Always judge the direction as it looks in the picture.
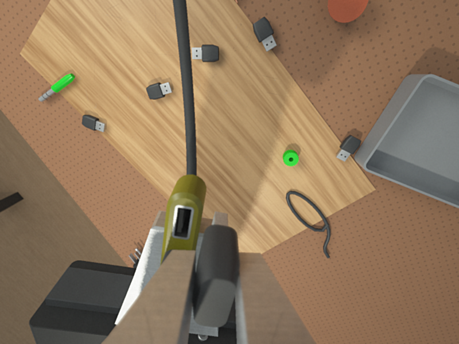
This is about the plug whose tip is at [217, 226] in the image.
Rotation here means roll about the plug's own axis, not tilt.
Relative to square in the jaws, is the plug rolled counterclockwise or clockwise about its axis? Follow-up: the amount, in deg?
Clockwise, 10°
